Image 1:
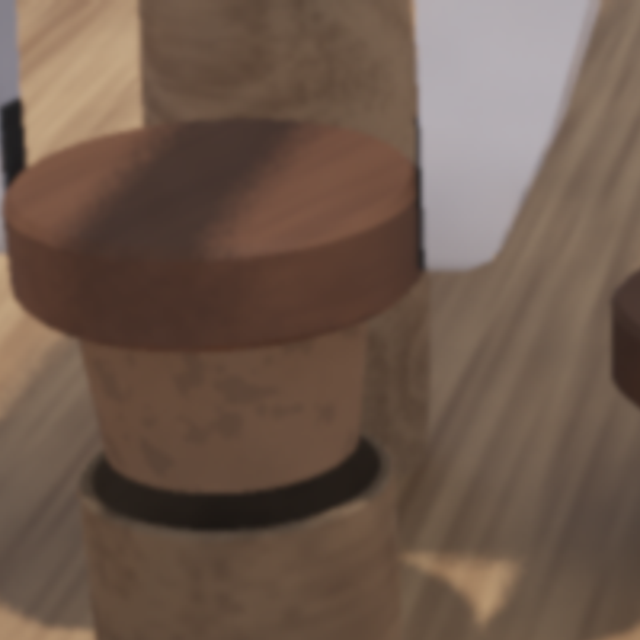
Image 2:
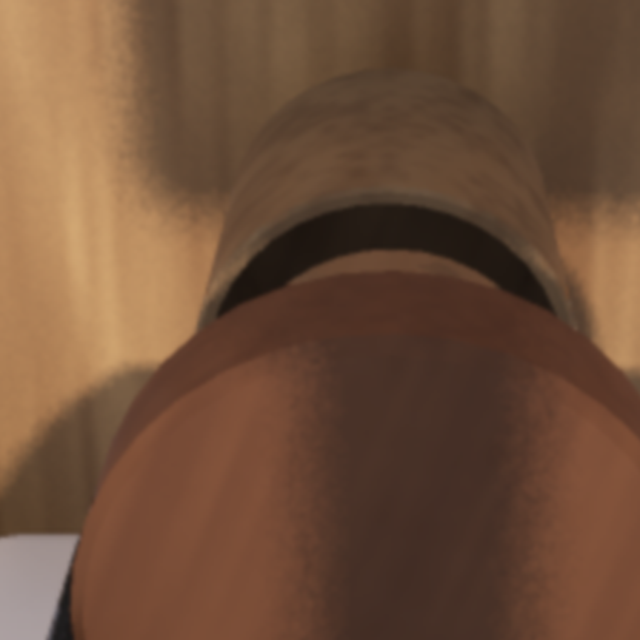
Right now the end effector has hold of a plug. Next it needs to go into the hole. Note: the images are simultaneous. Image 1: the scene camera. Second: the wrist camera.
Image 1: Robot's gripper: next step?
Move the plug 1.0 mm to the near side. Then push it straight in.
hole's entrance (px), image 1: (236, 470)
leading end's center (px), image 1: (232, 440)
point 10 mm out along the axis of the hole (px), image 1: (228, 380)
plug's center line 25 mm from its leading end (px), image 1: (213, 208)
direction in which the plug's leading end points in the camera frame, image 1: [0.03, 0.86, 0.51]
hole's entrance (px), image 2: (386, 366)
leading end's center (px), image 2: (391, 394)
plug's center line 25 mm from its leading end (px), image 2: (388, 597)
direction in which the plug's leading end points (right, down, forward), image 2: [0.00, -0.26, 0.97]
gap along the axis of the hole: 2.9 mm
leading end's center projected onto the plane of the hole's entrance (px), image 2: (391, 375)
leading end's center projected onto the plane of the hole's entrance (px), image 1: (234, 466)
